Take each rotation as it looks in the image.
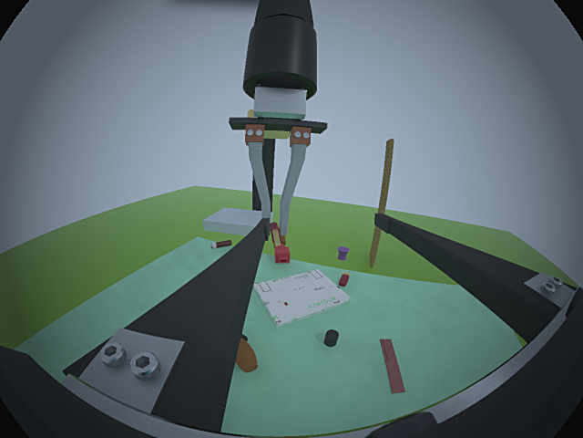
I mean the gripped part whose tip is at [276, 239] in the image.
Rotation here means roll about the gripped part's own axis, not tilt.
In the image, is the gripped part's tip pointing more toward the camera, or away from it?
toward
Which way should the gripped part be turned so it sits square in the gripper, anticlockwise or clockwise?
clockwise
